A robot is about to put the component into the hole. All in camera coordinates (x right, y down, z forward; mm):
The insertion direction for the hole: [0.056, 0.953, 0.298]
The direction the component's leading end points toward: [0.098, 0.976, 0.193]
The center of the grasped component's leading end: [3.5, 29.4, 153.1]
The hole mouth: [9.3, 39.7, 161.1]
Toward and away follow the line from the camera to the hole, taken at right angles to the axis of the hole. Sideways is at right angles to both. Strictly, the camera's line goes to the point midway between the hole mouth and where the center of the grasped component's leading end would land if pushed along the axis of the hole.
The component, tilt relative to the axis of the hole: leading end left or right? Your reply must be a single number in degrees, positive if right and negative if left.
3

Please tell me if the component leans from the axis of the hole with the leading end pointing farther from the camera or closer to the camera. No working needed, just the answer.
Closer

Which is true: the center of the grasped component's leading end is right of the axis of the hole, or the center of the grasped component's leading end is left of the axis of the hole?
Left

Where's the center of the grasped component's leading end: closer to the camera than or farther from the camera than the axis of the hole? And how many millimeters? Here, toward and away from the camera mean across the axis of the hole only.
Closer, 5 mm
